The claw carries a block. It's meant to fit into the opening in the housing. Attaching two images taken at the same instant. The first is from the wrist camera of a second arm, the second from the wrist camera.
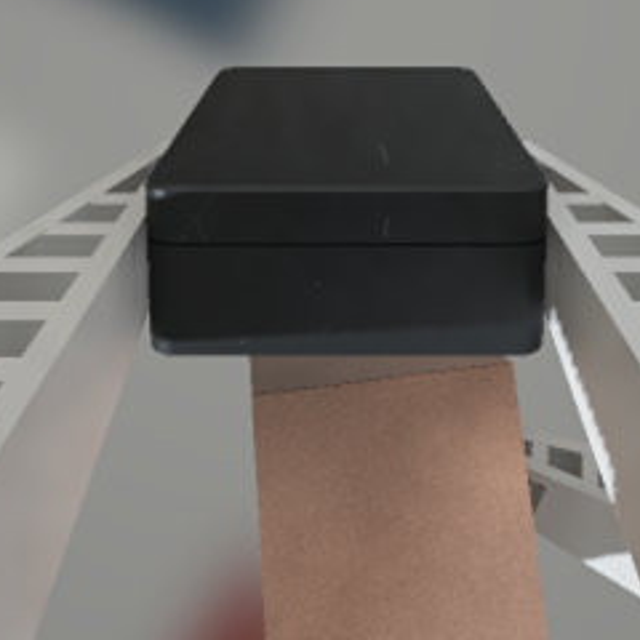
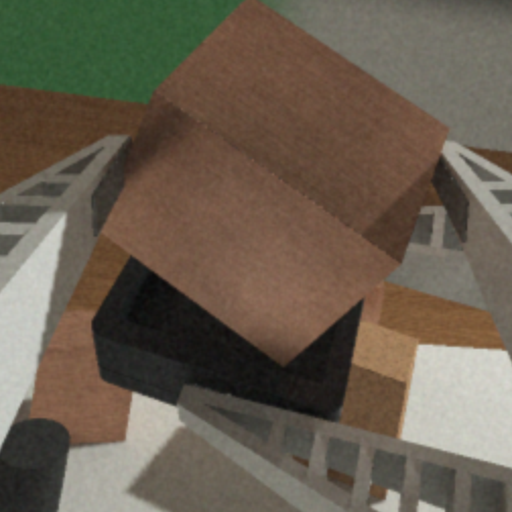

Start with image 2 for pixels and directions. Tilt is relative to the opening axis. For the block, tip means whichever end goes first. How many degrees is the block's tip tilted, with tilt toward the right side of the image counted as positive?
-18.0°
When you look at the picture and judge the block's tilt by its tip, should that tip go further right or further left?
The tip should go further right.
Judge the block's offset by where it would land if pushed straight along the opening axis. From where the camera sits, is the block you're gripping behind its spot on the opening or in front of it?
In front
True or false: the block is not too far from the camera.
True
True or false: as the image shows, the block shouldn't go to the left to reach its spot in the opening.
True
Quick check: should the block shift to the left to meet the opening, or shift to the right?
It should shift to the right.
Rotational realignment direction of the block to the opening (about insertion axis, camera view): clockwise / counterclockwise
counterclockwise
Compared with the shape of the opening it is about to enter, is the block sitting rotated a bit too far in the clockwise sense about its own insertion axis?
Yes
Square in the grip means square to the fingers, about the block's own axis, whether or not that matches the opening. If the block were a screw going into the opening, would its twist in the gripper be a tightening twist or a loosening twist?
It would be a tightening twist of 26.4 degrees.
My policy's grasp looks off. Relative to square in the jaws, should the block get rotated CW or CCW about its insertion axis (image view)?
CCW
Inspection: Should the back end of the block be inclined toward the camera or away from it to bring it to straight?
The back end should be inclined 12.1° away from the camera.
